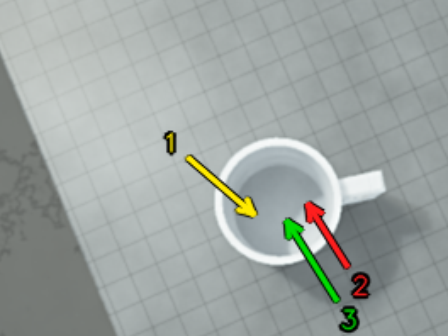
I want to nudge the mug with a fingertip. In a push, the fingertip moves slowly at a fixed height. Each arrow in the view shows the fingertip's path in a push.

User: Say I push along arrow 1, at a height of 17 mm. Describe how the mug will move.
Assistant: It slides, and turns counterclockwise by about 15° (seen from above).
